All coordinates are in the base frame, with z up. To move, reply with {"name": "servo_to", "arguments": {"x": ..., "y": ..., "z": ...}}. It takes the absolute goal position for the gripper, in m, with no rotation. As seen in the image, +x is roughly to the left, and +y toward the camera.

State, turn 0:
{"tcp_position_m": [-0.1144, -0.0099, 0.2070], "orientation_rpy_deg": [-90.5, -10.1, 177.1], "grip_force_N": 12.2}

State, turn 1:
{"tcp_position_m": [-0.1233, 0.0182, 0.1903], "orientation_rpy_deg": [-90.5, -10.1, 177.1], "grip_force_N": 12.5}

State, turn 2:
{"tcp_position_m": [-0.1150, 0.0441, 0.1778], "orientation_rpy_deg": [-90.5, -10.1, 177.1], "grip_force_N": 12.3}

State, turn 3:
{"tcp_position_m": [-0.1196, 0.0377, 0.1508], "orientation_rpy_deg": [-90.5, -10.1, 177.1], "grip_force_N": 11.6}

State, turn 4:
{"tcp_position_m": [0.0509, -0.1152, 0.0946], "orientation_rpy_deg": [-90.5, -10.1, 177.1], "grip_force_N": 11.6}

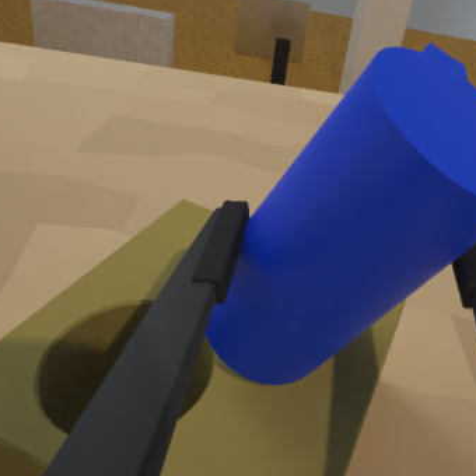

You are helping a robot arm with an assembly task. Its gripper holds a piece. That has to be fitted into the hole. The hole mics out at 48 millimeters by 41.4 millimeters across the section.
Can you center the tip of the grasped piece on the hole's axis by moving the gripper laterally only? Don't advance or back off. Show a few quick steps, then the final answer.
Now at [0.0509, -0.1152, 0.0946]
Move by [0.0331, 0.0140, 0.0000]
x: 0.0509 + 0.0331 = 0.0840
y: -0.1152 + 0.0140 = -0.1012
z: 0.0946 + 0.0000 = 0.0946
So: {"name": "servo_to", "arguments": {"x": 0.0840, "y": -0.1012, "z": 0.0946}}
